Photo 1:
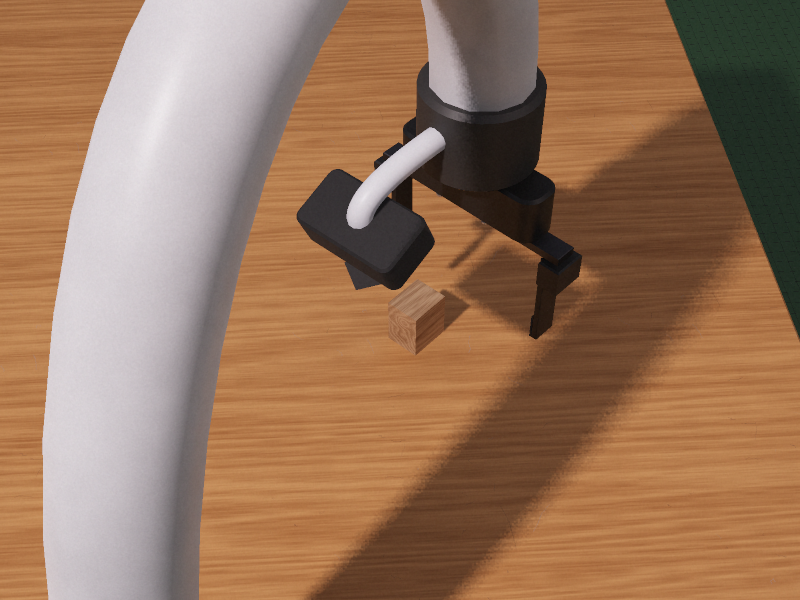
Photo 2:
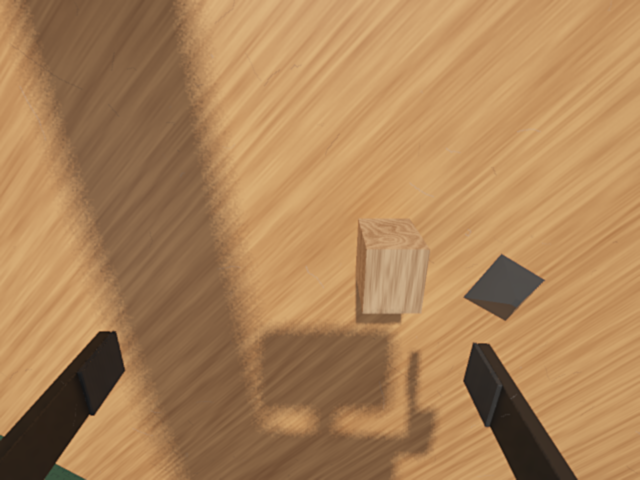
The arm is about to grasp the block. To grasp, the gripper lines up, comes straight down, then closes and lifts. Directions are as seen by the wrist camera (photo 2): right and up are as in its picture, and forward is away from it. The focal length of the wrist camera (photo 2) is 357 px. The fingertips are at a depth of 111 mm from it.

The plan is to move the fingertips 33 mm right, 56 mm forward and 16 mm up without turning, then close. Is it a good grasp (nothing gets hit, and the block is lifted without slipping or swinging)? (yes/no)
yes

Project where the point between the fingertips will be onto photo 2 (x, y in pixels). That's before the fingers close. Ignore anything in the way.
[375, 282]

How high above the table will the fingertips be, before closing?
11 mm
